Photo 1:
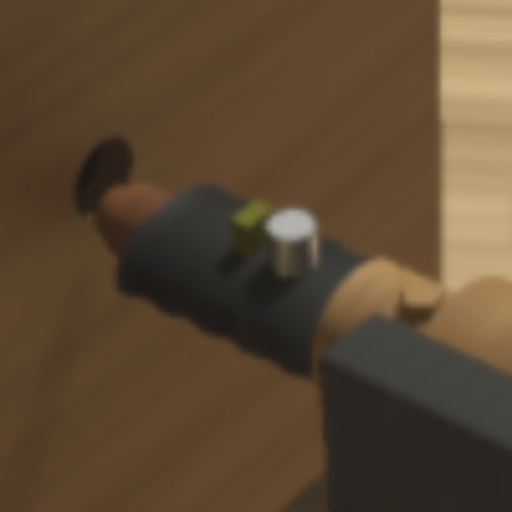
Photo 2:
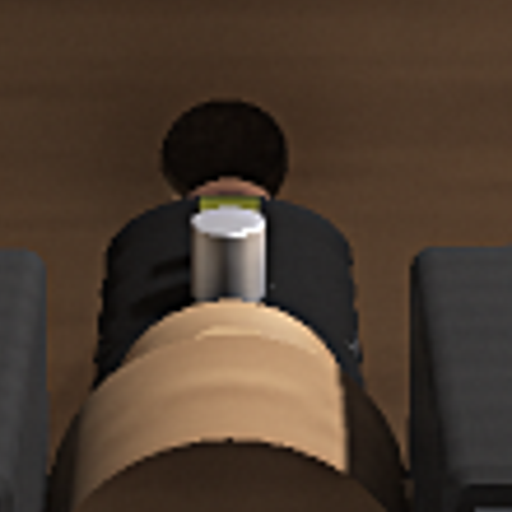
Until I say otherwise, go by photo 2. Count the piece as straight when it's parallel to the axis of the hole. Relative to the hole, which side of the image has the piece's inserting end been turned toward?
Right
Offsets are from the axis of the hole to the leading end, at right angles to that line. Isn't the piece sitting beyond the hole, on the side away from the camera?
Yes
